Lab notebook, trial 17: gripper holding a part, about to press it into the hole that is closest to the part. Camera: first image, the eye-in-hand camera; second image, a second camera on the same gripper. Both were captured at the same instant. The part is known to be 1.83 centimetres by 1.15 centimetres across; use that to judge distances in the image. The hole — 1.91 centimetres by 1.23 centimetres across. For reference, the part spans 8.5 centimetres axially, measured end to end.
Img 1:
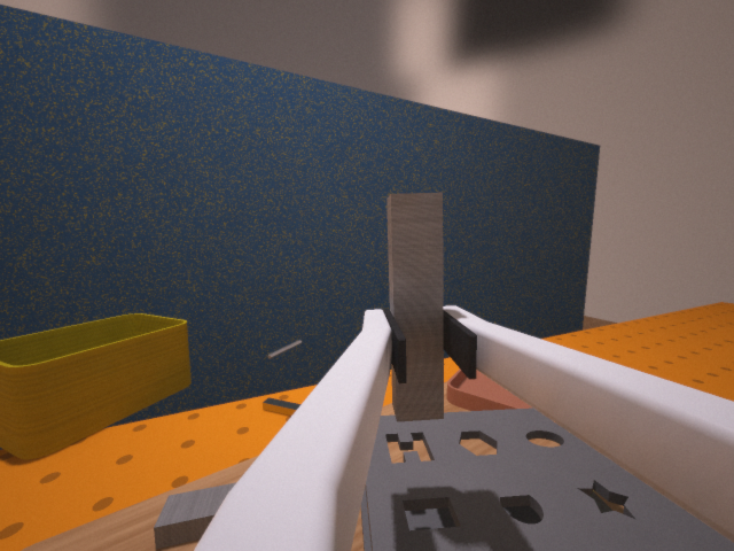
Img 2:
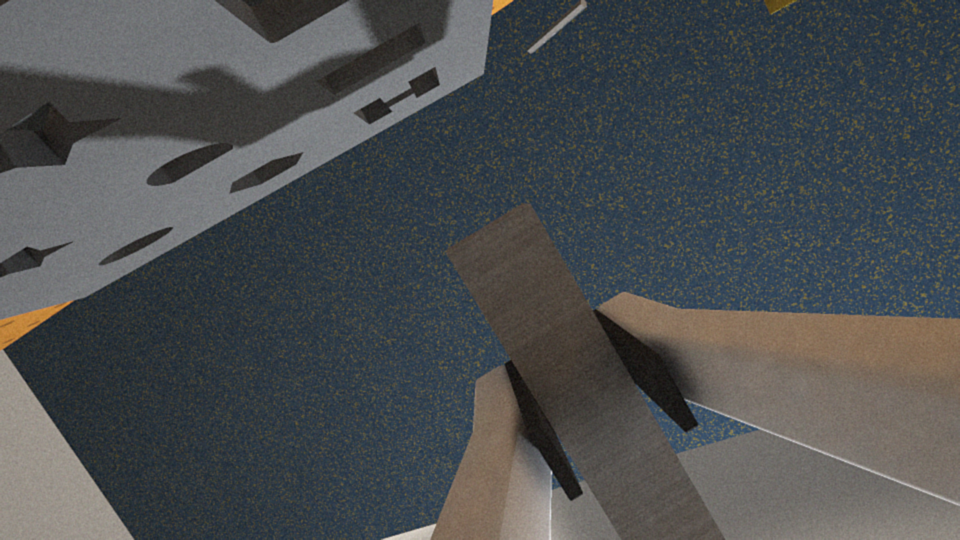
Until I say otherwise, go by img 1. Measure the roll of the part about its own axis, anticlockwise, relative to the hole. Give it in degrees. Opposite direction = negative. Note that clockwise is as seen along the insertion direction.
-2
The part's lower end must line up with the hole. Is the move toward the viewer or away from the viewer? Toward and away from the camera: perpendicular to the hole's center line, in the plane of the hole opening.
Toward
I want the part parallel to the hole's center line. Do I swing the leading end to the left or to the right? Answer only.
Left
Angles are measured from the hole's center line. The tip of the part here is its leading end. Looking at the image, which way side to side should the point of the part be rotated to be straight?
Left
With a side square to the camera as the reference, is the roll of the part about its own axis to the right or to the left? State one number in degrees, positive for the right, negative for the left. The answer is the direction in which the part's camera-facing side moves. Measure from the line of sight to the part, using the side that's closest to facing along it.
+12
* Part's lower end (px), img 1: (417, 411)
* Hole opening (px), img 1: (430, 512)
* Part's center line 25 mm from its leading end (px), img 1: (416, 352)
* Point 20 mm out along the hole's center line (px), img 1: (432, 464)
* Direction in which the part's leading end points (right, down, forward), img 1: [0.04, 0.99, 0.12]
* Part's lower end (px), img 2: (486, 227)
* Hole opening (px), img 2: (373, 61)
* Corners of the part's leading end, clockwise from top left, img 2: (446, 249), (522, 203), (530, 203), (446, 254)
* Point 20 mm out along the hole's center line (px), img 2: (431, 165)
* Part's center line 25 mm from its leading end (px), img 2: (549, 333)
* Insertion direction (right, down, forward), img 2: [-0.48, -0.87, -0.13]
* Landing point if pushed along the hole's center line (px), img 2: (398, 65)
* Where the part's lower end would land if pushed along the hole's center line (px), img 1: (414, 490)
